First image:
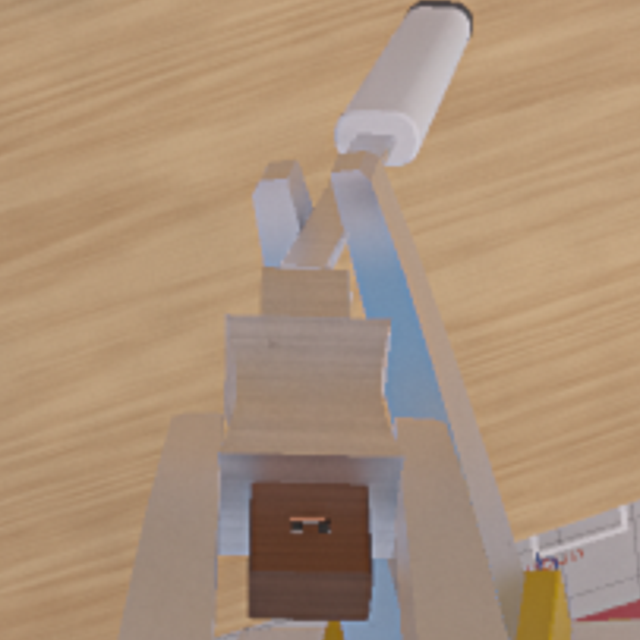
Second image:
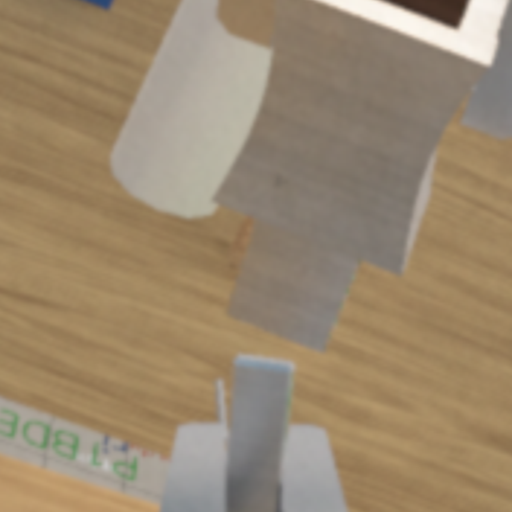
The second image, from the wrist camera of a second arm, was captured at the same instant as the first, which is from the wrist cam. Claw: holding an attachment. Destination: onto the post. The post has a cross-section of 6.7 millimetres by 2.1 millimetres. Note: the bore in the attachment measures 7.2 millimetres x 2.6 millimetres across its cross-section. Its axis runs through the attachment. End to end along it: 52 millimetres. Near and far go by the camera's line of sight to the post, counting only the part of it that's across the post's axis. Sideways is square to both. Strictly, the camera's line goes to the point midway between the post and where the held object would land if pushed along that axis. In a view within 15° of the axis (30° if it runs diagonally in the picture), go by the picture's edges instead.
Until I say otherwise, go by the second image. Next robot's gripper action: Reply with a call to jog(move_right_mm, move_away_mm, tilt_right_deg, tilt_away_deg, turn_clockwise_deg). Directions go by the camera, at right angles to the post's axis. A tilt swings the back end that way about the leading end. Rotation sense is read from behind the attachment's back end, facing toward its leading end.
jog(-1.5, -0.4, -11, 13, -5)
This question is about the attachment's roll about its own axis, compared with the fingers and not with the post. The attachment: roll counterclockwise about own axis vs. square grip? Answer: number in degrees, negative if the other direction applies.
0.0
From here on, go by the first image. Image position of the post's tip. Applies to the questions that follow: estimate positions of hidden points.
(302, 275)
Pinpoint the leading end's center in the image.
(304, 287)
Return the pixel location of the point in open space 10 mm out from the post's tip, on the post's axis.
(284, 307)
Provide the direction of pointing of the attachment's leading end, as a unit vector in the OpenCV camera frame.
[0.01, -0.61, 0.79]
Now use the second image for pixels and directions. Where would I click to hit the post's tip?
(264, 359)
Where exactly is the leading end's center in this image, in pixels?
(281, 318)
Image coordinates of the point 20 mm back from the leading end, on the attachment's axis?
(336, 166)
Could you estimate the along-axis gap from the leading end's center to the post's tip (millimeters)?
4.9
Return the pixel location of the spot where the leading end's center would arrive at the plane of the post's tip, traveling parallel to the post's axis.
(277, 359)
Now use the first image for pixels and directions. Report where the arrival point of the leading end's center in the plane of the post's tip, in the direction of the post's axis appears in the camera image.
(312, 271)
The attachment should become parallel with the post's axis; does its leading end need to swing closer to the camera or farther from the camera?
Farther
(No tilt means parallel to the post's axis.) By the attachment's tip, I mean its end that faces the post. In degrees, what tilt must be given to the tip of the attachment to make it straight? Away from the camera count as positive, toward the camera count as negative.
+4.5°
